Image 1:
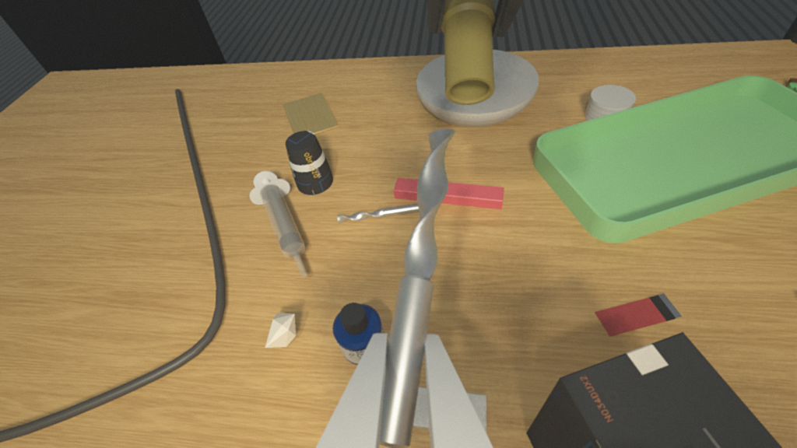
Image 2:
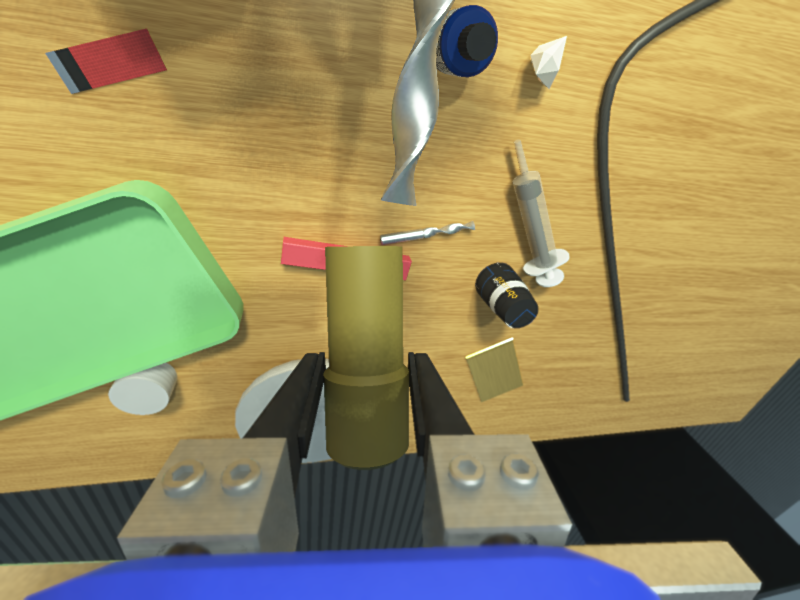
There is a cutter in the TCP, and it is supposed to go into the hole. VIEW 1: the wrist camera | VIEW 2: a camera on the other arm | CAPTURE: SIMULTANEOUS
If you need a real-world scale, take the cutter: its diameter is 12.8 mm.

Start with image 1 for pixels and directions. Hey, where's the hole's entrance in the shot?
(469, 92)
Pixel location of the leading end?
(441, 133)
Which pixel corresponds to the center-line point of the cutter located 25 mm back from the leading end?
(433, 182)
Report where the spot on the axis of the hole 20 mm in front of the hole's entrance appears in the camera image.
(471, 136)
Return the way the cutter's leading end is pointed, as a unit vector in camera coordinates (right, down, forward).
[0.18, -0.90, 0.40]
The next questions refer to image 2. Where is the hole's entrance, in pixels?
(364, 246)
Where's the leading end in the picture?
(398, 203)
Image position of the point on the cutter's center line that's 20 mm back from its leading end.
(411, 129)
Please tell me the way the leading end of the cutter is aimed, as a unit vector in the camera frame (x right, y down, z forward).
[-0.18, 0.94, 0.29]
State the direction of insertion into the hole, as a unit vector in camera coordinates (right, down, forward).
[0.01, 0.99, 0.13]
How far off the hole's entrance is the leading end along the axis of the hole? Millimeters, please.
12.7 mm
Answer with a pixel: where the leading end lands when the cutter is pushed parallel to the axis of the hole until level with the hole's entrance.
(399, 247)
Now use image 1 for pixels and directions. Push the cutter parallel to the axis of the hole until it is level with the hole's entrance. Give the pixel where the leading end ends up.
(441, 107)
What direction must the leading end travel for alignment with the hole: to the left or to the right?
Right
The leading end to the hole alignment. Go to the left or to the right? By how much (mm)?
12.2 mm right
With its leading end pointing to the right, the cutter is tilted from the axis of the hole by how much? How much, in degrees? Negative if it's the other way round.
8
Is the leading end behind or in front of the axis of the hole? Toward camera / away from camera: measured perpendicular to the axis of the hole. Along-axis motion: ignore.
Behind
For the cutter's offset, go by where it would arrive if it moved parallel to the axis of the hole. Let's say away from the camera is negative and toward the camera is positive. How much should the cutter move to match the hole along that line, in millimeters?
+10.5 mm
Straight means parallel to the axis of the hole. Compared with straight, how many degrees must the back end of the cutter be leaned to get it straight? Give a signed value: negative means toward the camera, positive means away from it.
+12°
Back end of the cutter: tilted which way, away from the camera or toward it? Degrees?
Toward the camera, 12°
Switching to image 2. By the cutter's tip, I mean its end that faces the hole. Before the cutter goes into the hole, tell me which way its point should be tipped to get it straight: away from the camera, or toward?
Toward
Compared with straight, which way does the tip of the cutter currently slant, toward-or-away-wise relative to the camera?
Away from the camera
